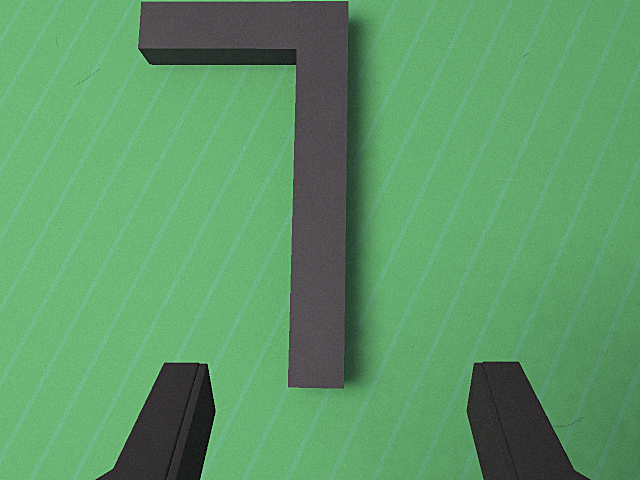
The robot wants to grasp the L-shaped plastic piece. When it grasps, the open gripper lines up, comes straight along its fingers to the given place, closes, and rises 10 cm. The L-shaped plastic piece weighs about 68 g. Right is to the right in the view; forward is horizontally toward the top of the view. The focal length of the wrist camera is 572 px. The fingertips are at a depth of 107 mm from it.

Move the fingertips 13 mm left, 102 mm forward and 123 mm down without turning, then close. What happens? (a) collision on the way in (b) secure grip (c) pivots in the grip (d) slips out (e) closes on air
b

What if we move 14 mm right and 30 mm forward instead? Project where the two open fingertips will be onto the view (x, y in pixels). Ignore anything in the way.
(286, 227) and (534, 225)

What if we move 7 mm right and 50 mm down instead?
(277, 367) and (454, 367)

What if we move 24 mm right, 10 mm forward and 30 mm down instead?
(340, 331) and (543, 330)

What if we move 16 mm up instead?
(190, 397) and (492, 397)
